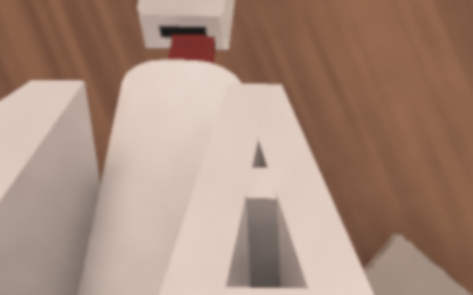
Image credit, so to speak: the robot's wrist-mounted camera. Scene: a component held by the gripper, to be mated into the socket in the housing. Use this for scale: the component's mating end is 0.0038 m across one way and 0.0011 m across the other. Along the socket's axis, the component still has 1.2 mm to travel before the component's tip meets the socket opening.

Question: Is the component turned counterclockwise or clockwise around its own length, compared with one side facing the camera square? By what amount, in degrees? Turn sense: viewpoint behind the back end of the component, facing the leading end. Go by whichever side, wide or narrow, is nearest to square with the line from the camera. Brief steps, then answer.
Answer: Across its leading end, its midline runs from [172, 39] to [215, 40]
Square to the camera, that would run from [172, 36] to [215, 43]
So it's rolled about 13° counterclockwise
=> 13° counterclockwise
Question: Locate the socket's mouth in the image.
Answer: [183, 32]
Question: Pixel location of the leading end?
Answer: [194, 39]
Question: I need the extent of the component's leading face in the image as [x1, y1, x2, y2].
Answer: [172, 35, 216, 44]
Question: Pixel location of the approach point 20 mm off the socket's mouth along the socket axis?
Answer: [152, 216]
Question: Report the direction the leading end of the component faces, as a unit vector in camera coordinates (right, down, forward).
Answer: [0.00, -0.78, 0.62]
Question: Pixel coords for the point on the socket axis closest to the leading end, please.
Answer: [181, 42]
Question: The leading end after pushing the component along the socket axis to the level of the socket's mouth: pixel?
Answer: [195, 29]
